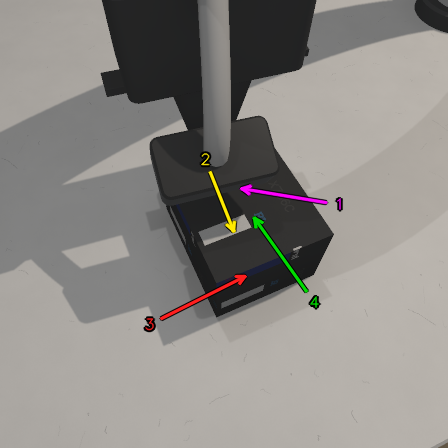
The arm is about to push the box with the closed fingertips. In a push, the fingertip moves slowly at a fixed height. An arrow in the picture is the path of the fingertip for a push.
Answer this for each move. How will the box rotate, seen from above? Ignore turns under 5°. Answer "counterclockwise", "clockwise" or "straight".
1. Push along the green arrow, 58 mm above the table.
straight
